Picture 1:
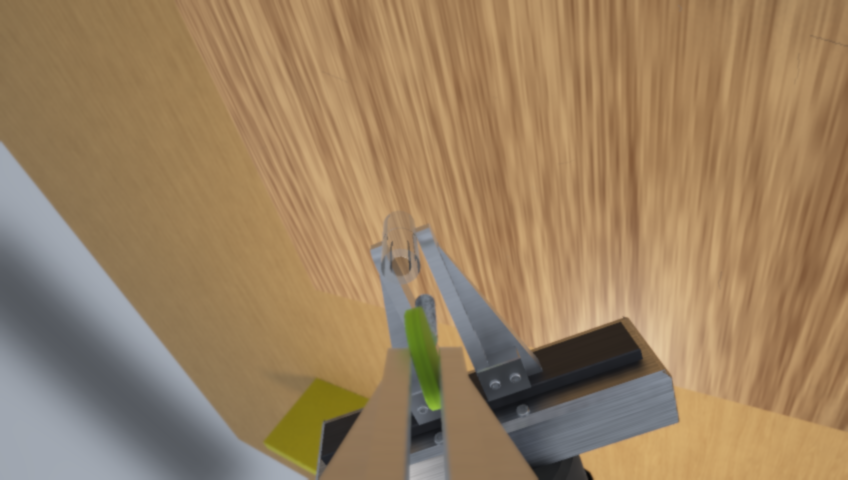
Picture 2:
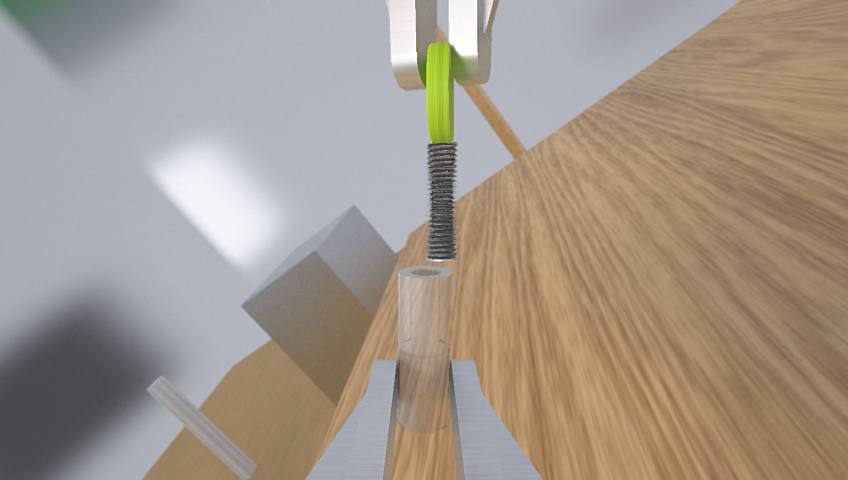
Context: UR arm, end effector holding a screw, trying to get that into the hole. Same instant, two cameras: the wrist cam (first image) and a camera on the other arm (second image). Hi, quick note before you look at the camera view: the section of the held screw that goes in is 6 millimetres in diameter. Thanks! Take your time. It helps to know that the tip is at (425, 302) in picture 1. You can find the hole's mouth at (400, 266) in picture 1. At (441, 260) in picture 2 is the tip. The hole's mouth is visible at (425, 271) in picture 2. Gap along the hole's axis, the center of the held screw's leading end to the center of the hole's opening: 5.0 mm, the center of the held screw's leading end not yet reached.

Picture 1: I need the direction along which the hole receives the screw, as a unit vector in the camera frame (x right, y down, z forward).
[-0.06, -0.38, 0.92]
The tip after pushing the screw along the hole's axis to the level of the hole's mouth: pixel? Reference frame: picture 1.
(424, 294)
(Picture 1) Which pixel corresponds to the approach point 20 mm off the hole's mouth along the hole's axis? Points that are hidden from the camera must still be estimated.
(401, 300)
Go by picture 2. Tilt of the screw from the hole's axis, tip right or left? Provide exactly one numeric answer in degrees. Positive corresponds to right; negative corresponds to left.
1.1
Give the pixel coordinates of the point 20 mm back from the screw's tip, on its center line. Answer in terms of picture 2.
(441, 152)
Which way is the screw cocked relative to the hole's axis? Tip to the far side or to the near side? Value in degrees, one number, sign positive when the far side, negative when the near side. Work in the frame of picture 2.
-5.5
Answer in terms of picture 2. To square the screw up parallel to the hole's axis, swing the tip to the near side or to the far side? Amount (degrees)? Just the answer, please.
far side, 5.5°
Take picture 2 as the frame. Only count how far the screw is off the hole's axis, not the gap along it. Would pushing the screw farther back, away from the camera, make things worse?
No
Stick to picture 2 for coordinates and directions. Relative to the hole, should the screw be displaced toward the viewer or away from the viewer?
Away from the viewer
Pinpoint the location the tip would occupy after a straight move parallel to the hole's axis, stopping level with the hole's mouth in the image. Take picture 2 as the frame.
(441, 285)
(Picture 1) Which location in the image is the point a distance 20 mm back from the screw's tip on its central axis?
(425, 336)
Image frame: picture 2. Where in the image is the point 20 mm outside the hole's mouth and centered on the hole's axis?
(427, 177)
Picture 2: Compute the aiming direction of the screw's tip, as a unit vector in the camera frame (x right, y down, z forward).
[0.00, 1.00, 0.07]
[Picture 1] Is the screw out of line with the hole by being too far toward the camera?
No
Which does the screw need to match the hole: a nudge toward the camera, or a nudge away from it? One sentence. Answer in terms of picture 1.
It needs a nudge toward the camera.
